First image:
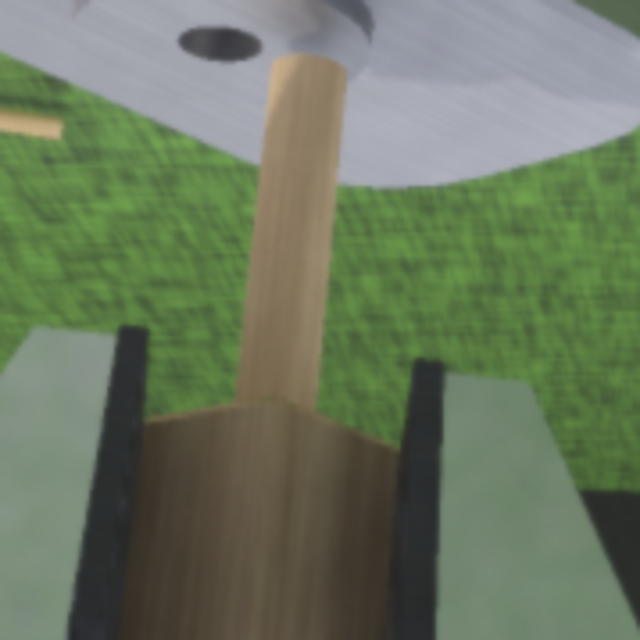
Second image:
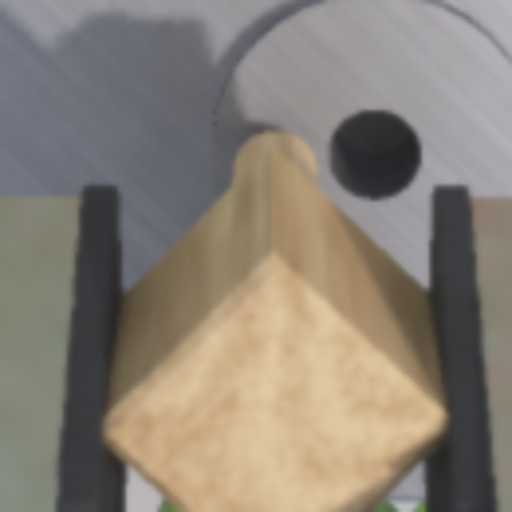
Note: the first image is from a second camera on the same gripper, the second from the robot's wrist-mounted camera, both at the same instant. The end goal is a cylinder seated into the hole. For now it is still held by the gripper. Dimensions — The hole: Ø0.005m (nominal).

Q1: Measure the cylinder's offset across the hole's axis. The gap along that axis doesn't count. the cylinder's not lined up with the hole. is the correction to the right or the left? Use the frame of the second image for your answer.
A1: to the right

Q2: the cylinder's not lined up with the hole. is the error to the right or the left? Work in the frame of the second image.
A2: to the left

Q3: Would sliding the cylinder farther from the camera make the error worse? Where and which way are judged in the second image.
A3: Yes

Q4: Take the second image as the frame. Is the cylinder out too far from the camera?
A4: Yes

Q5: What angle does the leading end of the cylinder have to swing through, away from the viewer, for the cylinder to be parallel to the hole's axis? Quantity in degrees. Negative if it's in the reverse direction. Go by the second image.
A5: 0

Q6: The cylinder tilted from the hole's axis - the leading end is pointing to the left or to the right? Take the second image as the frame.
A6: left

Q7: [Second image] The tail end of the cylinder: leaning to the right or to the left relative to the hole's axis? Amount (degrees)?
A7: 2 degrees right
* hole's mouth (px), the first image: (220, 44)
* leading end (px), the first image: (309, 70)
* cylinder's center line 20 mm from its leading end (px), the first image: (274, 409)
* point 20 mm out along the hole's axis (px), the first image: (192, 380)
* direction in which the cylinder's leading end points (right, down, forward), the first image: [0.12, -0.89, 0.44]
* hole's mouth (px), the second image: (374, 154)
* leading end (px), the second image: (275, 171)
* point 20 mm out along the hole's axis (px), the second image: (375, 268)
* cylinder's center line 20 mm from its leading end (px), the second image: (275, 290)
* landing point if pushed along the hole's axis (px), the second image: (276, 164)
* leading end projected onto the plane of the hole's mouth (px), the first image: (311, 47)
